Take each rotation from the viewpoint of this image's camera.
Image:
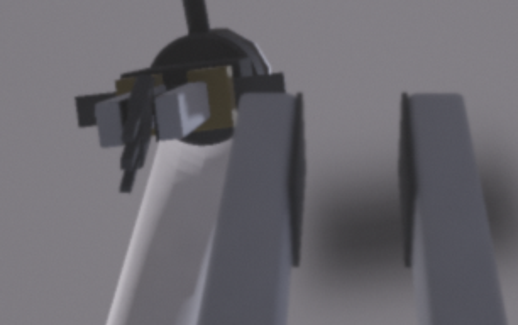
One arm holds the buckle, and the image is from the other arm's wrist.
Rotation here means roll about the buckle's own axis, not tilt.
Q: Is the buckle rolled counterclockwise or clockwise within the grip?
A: clockwise
